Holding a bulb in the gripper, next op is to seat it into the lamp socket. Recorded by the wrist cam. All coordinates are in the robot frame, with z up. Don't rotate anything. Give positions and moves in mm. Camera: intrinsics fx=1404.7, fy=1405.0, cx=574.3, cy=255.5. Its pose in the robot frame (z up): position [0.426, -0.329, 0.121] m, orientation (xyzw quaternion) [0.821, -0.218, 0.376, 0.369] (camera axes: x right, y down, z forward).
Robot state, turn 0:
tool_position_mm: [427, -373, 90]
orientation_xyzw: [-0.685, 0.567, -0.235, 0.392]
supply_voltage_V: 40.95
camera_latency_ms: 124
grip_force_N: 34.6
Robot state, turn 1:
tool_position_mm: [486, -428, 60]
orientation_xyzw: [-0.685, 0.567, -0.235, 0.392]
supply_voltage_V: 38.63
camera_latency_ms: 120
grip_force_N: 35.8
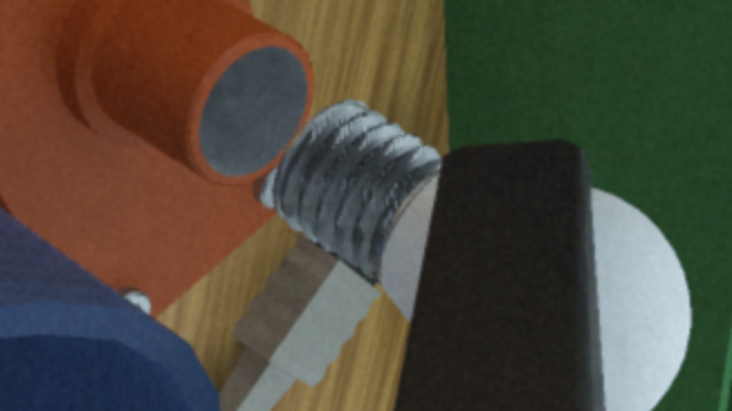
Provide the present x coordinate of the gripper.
486
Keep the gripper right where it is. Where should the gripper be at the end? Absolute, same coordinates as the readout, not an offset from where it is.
[486, -428, 60]
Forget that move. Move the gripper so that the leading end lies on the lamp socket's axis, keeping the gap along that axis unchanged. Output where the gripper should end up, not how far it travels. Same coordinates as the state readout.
[488, -430, 60]
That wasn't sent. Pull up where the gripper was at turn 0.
[427, -373, 90]
